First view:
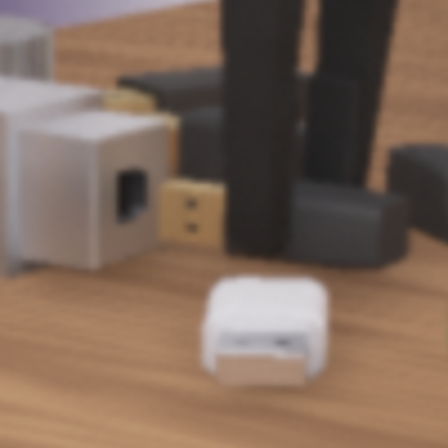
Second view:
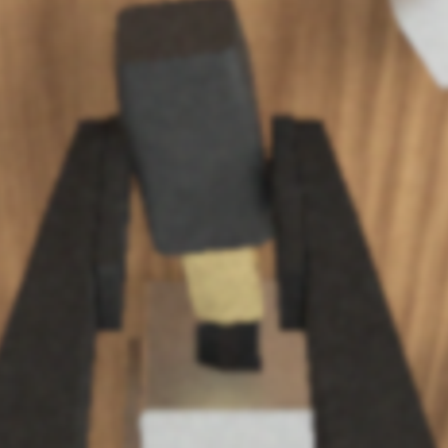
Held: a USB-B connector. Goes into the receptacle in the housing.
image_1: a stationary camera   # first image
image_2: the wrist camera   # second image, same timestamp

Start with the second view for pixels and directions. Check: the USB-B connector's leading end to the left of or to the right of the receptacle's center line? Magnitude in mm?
0 mm

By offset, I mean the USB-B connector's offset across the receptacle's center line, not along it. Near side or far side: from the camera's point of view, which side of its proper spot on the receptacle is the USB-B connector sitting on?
Far side

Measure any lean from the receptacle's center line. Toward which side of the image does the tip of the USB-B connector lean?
Right

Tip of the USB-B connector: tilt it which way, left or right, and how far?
9° to the left
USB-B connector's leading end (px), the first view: [168, 207]
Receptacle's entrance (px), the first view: [132, 194]
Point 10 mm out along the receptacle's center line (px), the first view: [185, 202]
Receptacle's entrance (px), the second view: [227, 343]
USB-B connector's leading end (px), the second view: [229, 295]
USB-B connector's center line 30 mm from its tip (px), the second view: [186, 86]
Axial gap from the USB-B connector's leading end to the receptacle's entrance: 7 mm
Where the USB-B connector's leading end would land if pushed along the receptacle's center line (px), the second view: [228, 335]
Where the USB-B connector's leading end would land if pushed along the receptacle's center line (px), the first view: [131, 201]
